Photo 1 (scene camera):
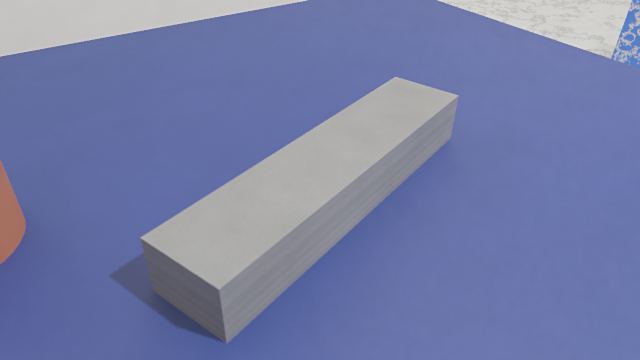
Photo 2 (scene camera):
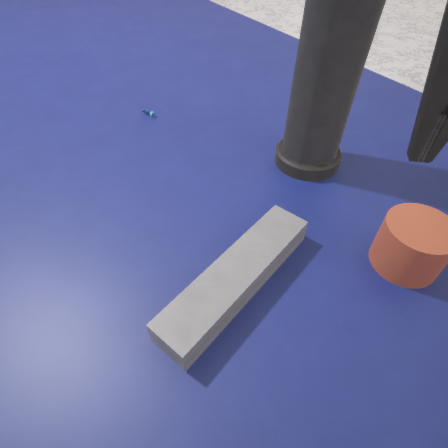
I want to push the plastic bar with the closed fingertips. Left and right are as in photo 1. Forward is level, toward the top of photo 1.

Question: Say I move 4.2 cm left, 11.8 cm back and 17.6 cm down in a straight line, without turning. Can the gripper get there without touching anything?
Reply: Yes
